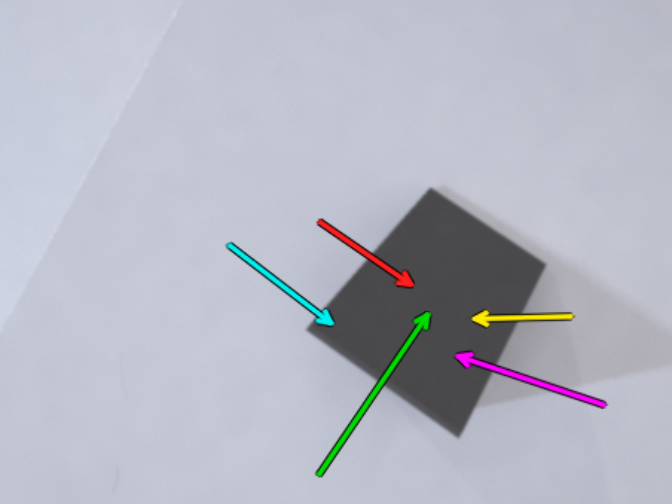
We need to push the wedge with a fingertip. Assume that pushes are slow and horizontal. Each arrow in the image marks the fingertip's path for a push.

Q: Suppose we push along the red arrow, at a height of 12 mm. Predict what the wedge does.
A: It slides, and turns clockwise by about 15° (seen from above).
